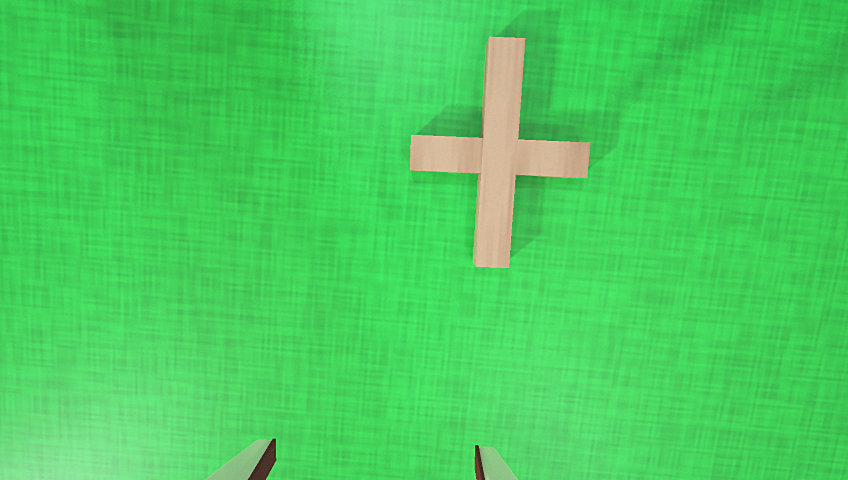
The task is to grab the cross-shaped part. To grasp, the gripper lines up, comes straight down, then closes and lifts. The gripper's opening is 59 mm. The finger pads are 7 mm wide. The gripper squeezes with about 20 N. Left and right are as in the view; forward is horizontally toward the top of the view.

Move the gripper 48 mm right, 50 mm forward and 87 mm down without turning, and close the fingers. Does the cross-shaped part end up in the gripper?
Yes

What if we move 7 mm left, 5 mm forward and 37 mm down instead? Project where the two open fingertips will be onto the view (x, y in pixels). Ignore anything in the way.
(291, 377) and (446, 381)
